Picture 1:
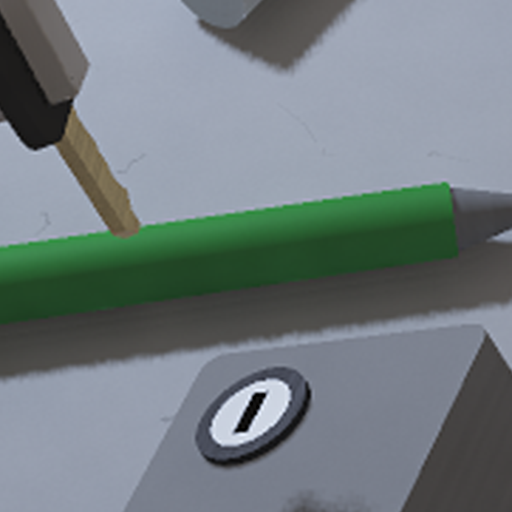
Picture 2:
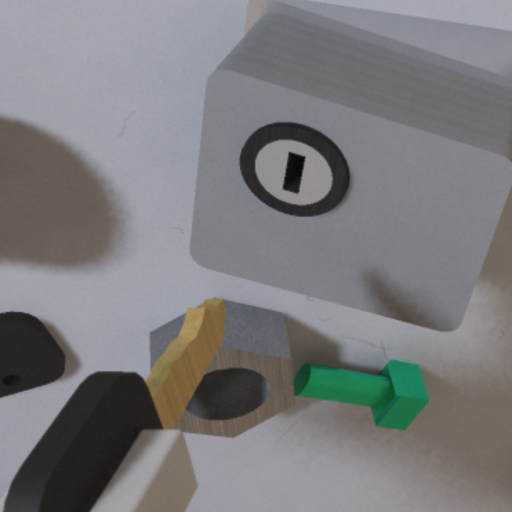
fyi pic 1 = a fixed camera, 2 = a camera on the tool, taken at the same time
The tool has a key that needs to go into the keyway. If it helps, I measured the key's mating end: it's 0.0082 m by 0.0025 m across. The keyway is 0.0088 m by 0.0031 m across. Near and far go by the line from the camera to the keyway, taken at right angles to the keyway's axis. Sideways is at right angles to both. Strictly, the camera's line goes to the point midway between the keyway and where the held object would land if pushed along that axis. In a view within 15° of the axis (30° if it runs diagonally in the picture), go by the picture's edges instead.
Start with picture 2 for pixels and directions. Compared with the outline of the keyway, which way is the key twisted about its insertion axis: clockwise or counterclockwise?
It's twisted counterclockwise.
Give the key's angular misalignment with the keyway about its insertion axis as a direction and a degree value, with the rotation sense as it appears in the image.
anticlockwise 19 deg
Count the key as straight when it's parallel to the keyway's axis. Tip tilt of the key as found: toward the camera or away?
As found, the tip is tilted 3° away from the camera.
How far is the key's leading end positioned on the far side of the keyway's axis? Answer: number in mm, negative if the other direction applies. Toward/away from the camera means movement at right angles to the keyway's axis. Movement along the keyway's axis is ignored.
-1
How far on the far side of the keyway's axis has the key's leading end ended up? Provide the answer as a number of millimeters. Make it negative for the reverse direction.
-1
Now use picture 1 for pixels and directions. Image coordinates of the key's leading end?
x=132, y=231
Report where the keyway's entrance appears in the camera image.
x=250, y=412
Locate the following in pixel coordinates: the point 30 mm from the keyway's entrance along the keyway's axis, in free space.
x=157, y=280
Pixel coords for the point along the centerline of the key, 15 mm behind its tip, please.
x=86, y=158
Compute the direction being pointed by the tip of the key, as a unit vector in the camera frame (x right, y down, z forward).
[0.38, 0.79, 0.48]
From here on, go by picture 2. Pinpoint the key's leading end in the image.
x=216, y=305
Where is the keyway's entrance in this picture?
x=293, y=173
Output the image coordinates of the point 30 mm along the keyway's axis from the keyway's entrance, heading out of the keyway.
x=236, y=273
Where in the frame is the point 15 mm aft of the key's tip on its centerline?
x=174, y=375
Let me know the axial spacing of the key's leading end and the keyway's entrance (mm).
39
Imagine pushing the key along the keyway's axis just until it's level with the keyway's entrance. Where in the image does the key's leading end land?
x=295, y=166
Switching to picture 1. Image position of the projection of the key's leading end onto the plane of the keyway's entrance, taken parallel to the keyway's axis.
x=254, y=405
